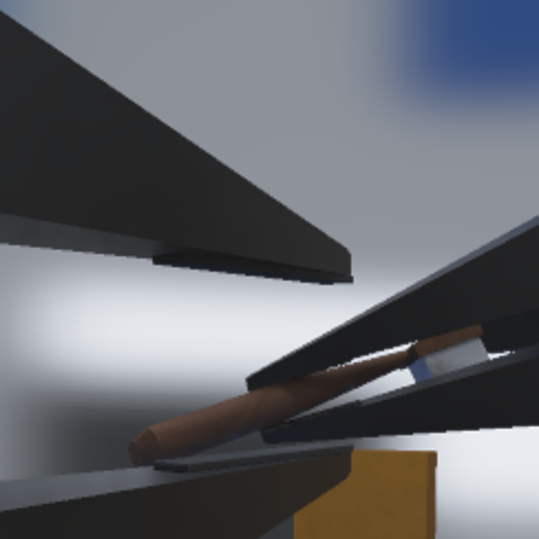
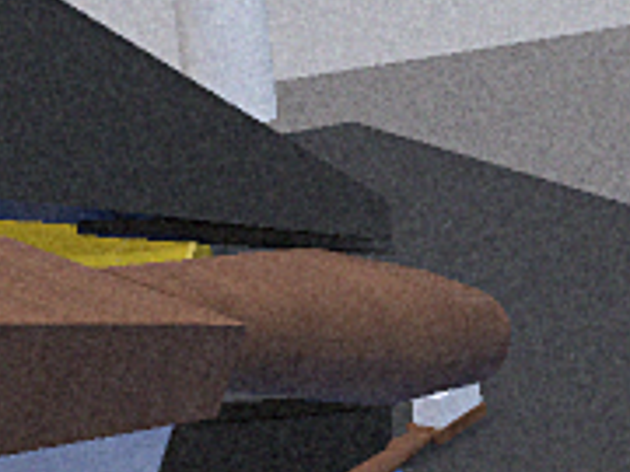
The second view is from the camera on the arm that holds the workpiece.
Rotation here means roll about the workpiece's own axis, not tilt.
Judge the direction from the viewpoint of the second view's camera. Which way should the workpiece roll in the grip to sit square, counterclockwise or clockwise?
counterclockwise
